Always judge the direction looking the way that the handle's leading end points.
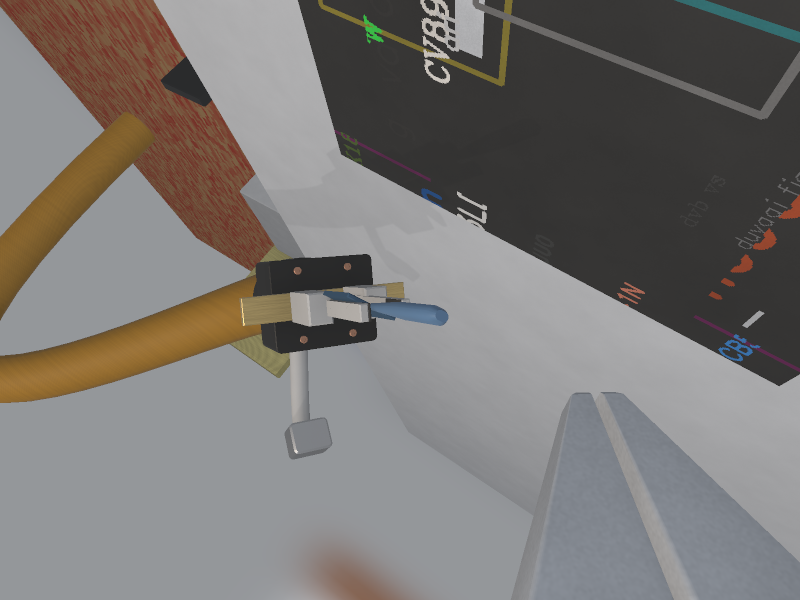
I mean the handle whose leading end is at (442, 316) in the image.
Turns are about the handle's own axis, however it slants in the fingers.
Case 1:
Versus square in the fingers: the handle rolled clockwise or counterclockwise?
counterclockwise

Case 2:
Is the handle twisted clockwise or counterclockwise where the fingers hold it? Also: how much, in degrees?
counterclockwise, 30 degrees
